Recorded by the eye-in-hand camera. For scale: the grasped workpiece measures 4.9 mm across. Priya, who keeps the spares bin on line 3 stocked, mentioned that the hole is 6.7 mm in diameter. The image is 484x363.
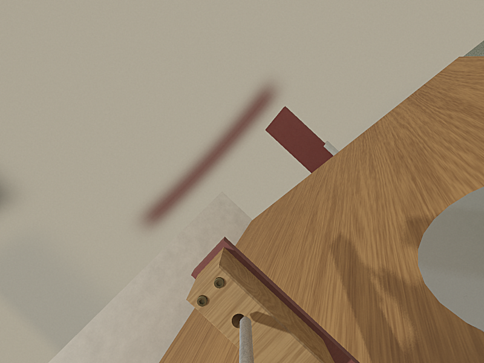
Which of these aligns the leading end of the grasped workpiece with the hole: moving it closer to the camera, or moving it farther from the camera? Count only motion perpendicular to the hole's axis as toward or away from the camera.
farther
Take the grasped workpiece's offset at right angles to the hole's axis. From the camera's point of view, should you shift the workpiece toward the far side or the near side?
The far side
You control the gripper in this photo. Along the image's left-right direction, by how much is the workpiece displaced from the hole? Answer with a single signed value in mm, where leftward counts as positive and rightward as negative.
-2.9 mm
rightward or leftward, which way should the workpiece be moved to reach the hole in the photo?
leftward
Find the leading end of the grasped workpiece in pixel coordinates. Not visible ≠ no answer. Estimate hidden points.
[245, 318]
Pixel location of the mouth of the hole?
[238, 320]
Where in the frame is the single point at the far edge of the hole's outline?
[238, 328]
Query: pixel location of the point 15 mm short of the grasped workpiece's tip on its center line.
[246, 345]
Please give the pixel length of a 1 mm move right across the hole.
2.2
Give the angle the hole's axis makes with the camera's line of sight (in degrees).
34
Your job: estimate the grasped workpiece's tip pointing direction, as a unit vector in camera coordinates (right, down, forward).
[0.00, 0.00, 1.00]
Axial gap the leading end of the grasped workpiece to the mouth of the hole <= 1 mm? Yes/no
no
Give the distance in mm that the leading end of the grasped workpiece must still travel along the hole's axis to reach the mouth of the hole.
3.7 mm
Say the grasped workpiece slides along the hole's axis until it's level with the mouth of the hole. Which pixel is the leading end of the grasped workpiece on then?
[245, 312]
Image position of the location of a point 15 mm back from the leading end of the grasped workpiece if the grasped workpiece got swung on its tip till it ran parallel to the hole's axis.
[246, 345]
